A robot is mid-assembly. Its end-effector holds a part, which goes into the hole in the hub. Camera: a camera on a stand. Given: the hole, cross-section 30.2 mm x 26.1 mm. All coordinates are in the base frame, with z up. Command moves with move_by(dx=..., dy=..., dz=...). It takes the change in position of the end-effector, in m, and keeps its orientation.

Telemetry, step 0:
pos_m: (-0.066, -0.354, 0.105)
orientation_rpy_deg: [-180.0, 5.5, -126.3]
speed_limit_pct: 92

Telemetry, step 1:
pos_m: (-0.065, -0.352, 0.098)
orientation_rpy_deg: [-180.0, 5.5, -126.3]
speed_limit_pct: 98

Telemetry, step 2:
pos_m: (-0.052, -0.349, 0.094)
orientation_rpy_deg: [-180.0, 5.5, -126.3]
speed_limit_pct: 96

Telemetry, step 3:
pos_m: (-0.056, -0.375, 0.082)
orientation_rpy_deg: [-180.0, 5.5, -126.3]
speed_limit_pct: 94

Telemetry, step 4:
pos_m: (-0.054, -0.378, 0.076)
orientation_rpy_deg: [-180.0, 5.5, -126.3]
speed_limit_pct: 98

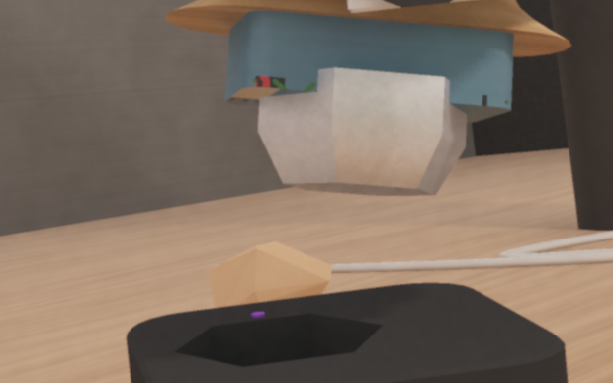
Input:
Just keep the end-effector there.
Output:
move_by(dx=0.000, dy=0.000, dz=0.000)

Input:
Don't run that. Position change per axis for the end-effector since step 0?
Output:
(0.012, -0.024, -0.029)
